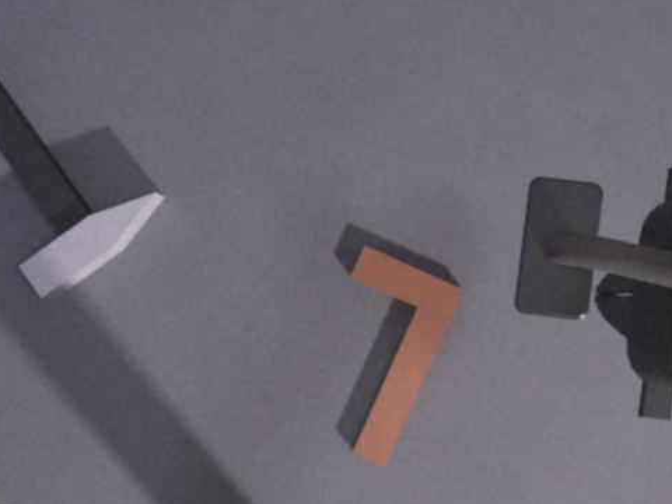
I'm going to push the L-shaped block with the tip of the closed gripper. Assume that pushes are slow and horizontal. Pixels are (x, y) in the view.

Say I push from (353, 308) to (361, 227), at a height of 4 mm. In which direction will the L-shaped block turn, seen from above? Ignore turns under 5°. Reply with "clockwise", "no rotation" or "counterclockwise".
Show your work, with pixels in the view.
In the view, it goes mostly up.
The center of mass is at (403, 344).
The push's line passes left of the center of mass.
Pushing up, left of the center of mass, turns it clockwise.
Answer: clockwise
